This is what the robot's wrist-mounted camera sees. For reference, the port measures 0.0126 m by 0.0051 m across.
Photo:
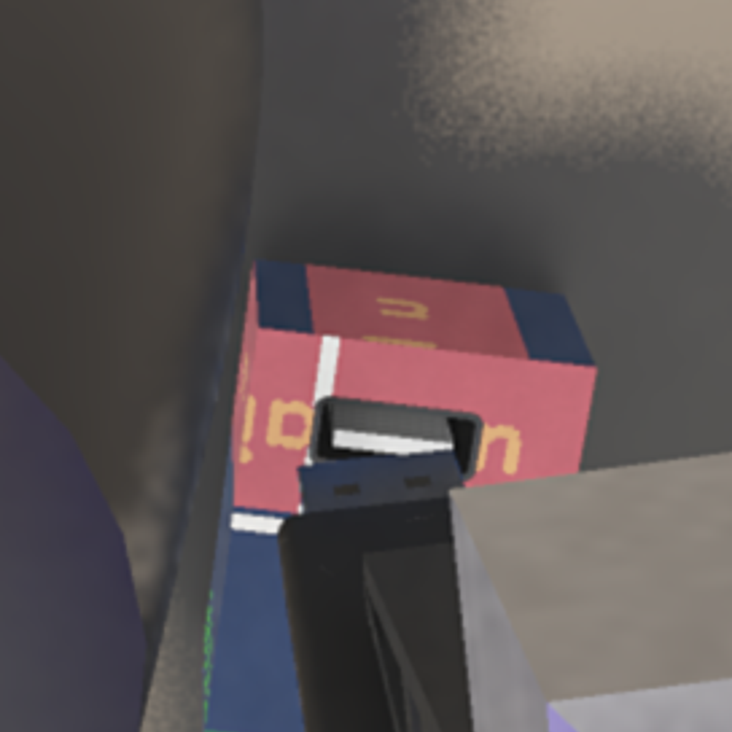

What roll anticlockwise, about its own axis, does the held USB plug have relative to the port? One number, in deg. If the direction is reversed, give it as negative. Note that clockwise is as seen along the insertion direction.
14

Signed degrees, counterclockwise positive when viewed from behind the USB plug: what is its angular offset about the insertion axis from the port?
+14

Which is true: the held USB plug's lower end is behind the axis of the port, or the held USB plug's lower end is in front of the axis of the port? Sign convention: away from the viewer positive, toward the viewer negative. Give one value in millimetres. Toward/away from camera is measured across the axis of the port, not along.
-1.4

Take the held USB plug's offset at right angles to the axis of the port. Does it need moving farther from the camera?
Yes.

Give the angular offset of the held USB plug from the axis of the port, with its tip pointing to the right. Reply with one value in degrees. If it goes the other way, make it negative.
-2

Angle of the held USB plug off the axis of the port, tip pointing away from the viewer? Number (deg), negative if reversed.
2

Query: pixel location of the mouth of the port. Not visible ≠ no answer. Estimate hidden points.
(395, 439)

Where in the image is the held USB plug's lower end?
(376, 482)

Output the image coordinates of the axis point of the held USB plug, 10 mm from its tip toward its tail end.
(392, 539)

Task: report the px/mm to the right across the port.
12.4

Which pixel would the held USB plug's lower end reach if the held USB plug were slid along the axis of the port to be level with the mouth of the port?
(367, 427)

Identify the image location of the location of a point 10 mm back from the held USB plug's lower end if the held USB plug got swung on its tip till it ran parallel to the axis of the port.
(387, 544)

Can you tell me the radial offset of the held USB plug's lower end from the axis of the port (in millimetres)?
2.5 mm
